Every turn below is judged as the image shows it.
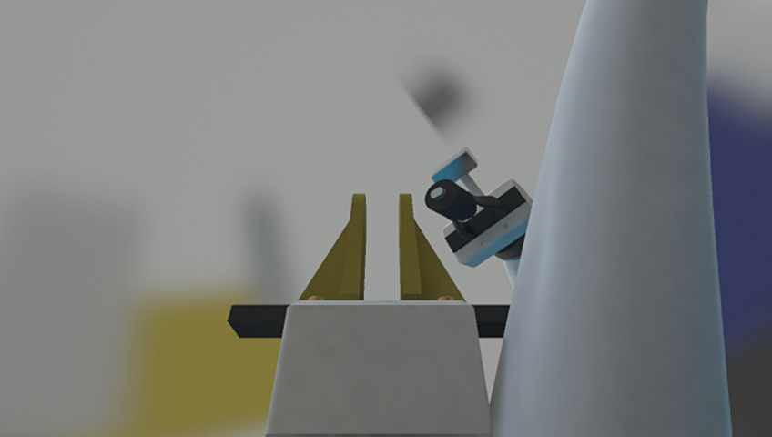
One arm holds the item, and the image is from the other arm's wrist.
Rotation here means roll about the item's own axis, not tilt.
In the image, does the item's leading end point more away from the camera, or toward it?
toward
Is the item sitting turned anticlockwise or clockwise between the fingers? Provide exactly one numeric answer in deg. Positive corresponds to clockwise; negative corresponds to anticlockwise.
+10
